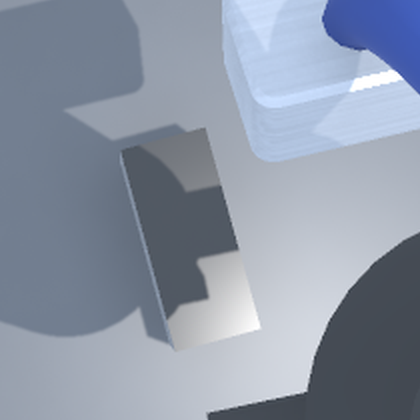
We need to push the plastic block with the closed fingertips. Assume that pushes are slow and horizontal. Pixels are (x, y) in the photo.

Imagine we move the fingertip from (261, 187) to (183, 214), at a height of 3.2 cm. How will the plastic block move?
It slides, and turns counterclockwise by about 20° (seen from above).
